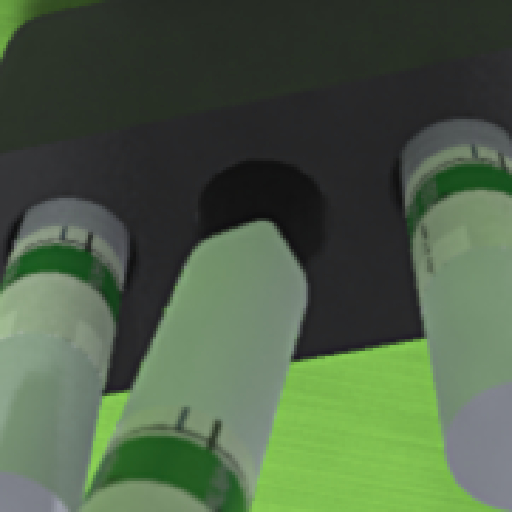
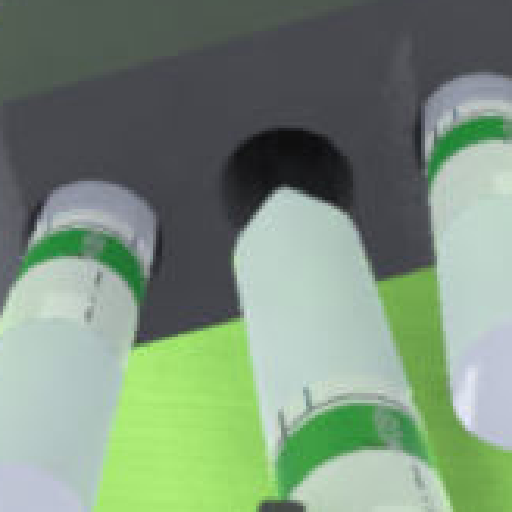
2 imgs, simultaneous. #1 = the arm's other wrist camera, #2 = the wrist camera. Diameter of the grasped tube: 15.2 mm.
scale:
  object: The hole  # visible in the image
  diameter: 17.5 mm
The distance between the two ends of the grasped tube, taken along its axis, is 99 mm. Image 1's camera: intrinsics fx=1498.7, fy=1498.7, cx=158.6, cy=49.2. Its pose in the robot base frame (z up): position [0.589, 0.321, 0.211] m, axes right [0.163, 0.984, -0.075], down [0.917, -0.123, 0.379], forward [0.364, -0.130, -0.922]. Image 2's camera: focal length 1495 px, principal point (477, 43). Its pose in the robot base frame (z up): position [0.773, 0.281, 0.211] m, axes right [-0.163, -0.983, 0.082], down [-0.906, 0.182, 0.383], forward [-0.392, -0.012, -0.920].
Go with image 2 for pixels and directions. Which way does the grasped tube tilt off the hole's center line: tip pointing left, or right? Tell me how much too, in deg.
left, 9°
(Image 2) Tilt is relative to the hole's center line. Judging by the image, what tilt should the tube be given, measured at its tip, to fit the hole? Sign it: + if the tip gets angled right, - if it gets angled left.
9°
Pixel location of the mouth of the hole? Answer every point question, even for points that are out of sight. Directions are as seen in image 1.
(261, 221)
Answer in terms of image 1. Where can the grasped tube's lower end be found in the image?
(263, 233)
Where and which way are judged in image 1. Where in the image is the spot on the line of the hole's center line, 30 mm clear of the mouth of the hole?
(258, 350)
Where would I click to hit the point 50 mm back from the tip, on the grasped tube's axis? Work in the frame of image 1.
(179, 474)
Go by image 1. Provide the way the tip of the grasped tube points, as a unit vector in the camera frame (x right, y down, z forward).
[0.23, -0.37, 0.90]
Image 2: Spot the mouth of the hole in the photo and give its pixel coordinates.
(287, 189)
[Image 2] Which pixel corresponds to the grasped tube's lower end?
(284, 202)
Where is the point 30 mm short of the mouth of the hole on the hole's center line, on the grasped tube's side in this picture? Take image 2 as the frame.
(278, 316)
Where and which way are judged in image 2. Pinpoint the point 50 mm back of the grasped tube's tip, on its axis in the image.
(346, 442)
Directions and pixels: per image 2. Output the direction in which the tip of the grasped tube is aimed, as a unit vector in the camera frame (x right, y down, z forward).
[-0.24, -0.38, 0.89]
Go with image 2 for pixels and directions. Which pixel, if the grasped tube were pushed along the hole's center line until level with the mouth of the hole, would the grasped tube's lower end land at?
(285, 189)
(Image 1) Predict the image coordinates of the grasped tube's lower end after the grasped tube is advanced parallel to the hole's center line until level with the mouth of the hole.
(263, 221)
